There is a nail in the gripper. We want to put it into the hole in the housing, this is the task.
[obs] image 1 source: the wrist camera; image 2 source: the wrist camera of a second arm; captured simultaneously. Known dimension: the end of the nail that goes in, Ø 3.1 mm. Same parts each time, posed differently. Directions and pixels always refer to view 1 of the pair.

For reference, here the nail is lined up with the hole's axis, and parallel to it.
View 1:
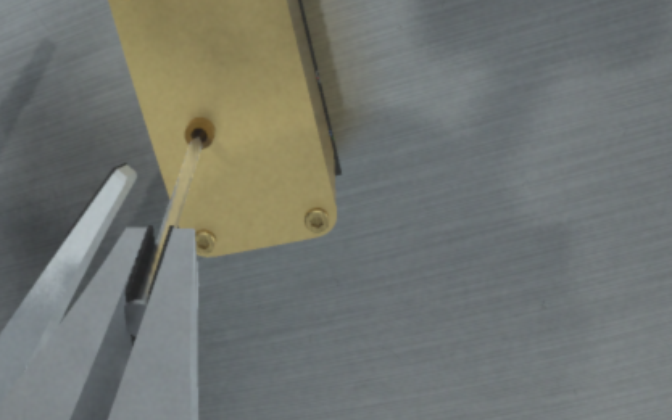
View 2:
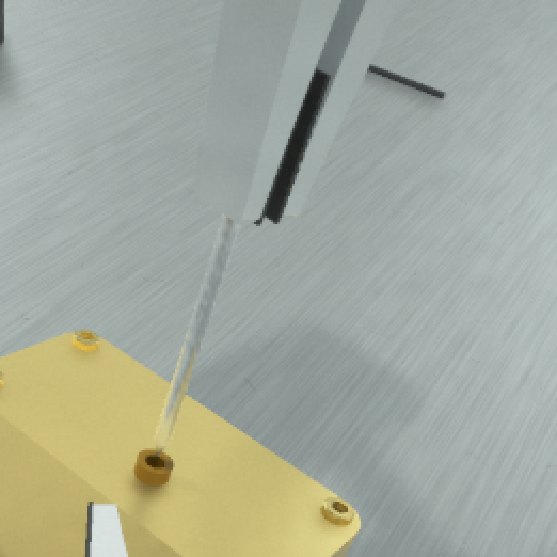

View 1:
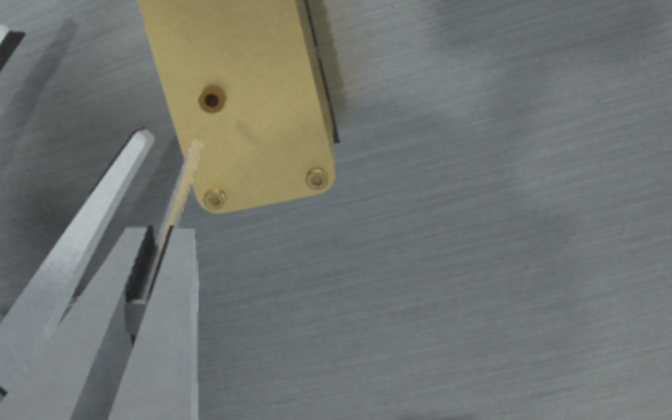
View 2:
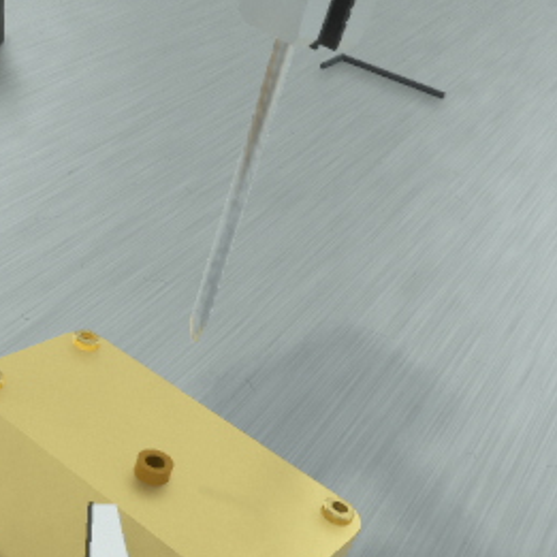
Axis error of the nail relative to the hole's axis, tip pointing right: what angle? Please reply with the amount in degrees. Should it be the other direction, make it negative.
0

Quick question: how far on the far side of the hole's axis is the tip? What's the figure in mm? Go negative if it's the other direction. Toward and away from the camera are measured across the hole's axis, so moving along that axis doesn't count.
-0.3

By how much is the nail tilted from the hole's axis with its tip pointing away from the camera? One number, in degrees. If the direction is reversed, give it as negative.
0
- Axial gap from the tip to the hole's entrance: 27.2 mm
